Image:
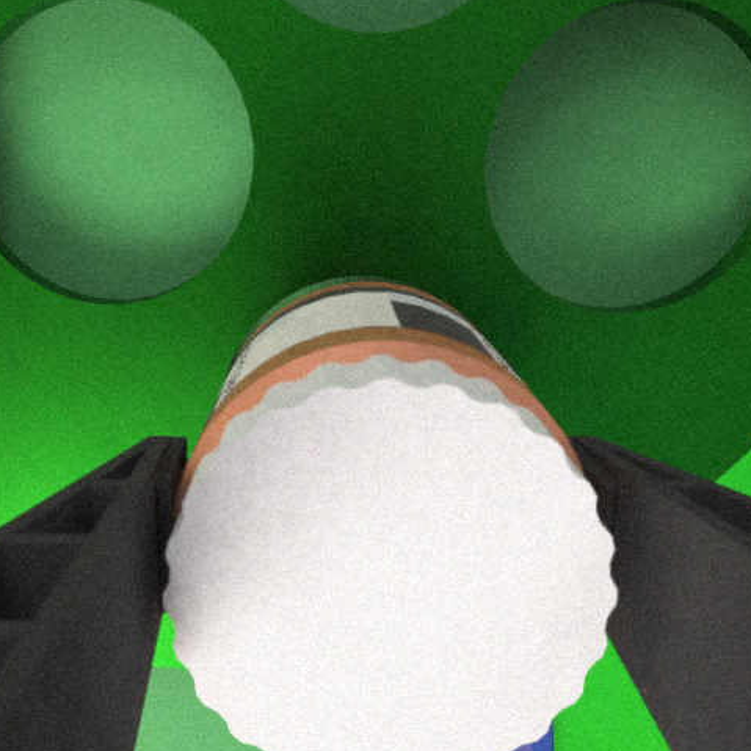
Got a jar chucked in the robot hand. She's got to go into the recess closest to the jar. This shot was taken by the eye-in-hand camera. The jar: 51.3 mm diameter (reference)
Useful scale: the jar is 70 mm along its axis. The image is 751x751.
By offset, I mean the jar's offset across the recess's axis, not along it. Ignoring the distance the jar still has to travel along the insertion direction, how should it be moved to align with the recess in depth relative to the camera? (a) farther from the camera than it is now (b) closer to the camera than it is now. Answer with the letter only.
a
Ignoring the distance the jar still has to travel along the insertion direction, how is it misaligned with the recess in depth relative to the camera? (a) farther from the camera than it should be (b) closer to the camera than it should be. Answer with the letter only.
b
